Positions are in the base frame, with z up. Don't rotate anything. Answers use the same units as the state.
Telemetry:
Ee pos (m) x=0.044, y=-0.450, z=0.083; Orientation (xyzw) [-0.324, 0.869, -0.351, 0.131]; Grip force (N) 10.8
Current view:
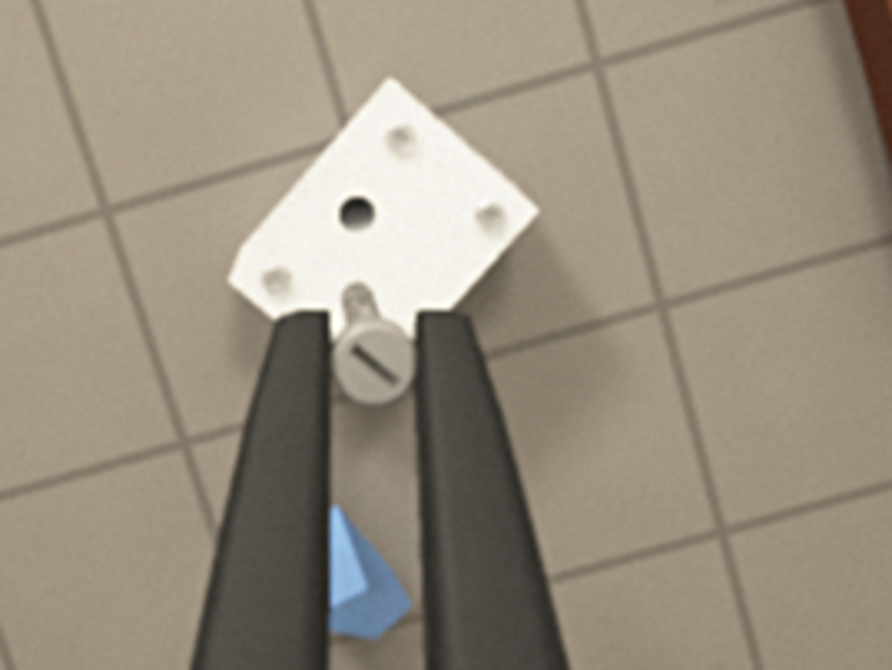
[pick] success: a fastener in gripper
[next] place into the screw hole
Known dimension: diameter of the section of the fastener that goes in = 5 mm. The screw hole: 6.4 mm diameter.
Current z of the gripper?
0.083
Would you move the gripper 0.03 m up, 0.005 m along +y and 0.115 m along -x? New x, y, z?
x=-0.071, y=-0.445, z=0.113
